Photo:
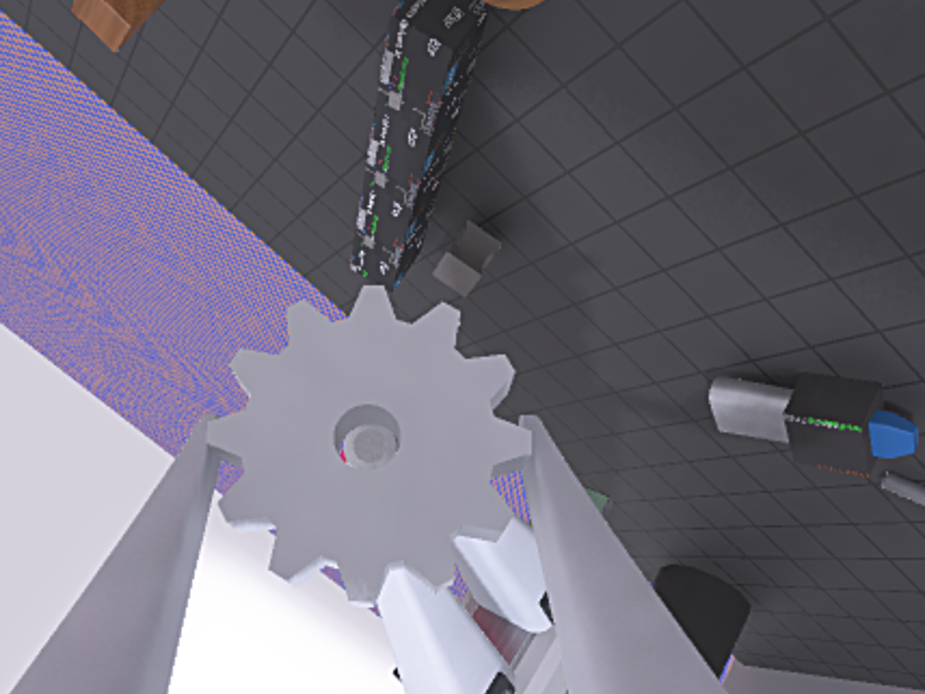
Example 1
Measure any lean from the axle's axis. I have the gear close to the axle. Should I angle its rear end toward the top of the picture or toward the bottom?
Bottom
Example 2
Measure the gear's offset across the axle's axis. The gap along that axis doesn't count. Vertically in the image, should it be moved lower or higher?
Higher
